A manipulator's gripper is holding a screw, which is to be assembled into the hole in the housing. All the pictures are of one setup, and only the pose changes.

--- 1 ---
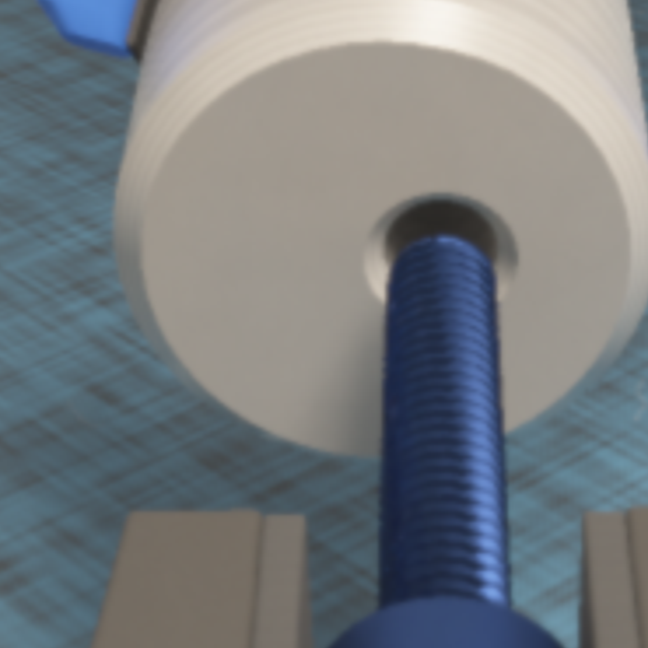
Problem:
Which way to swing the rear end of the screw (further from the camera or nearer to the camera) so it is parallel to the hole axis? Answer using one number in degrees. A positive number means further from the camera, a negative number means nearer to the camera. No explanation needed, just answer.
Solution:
0
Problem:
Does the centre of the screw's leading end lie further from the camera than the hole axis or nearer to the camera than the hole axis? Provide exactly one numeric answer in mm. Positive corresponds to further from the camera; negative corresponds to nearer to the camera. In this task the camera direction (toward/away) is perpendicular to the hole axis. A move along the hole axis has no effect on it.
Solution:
0.0
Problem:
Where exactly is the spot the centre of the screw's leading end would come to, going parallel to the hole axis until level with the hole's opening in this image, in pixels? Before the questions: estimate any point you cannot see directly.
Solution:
(440, 259)

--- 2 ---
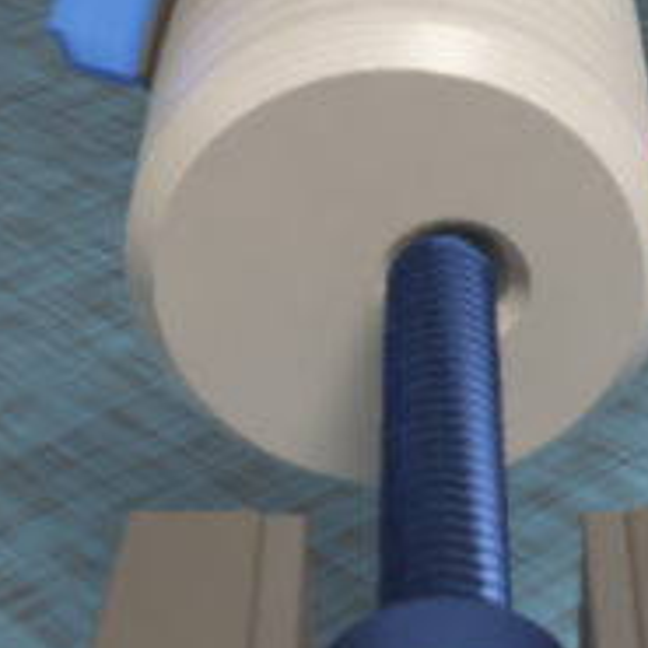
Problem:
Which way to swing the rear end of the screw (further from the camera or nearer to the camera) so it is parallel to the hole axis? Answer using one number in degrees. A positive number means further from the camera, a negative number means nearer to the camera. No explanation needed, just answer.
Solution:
0
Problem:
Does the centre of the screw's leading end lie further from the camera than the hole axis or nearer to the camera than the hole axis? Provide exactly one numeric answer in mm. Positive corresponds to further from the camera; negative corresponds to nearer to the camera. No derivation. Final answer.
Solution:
-1.2
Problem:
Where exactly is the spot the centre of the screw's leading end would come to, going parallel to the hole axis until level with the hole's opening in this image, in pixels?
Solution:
(440, 272)

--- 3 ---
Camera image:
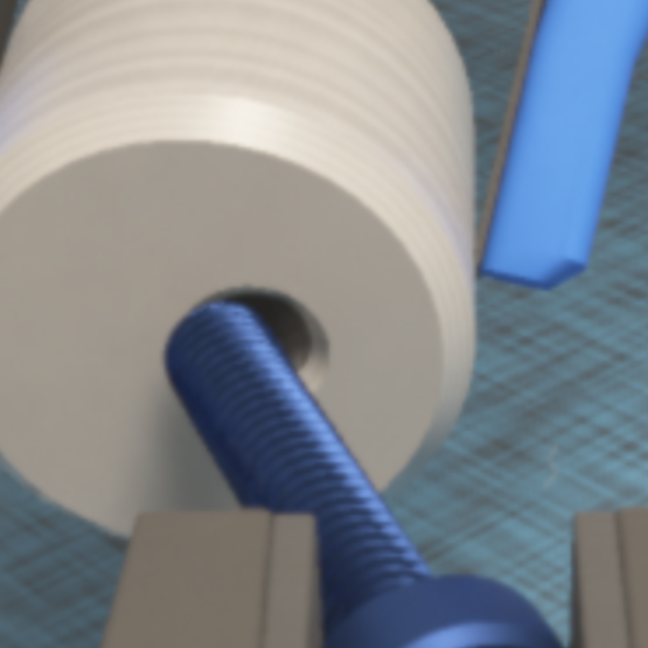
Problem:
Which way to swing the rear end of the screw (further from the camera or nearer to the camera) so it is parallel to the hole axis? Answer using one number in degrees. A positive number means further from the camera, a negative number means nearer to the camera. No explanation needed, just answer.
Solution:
9
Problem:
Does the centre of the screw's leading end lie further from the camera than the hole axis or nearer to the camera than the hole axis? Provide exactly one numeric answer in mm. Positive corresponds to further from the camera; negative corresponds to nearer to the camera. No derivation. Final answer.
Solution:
-0.6
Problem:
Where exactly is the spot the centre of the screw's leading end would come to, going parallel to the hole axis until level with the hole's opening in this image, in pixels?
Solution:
(217, 339)

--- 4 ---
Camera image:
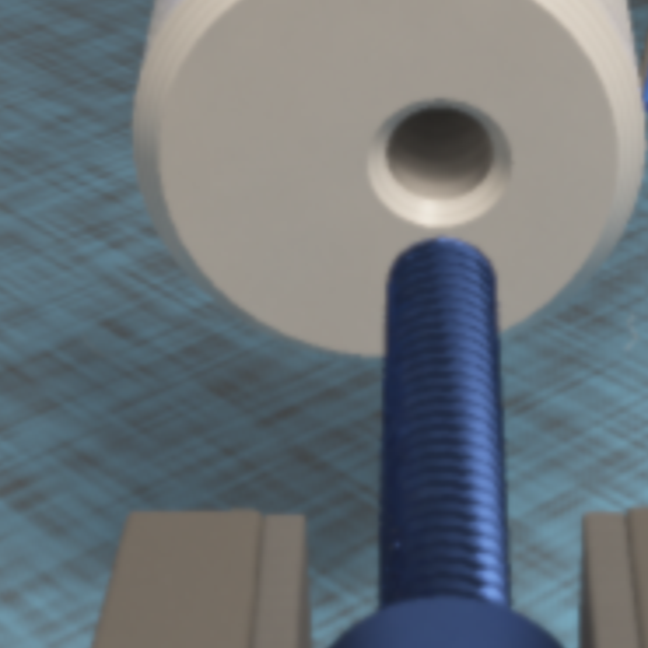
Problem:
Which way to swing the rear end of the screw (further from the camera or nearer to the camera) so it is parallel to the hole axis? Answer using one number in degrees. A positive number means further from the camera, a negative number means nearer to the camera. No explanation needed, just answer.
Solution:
0
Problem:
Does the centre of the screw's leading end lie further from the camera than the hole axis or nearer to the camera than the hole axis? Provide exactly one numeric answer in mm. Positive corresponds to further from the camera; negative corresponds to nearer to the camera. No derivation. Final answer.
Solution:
0.0
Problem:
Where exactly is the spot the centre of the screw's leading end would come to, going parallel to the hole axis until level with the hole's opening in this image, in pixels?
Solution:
(439, 163)
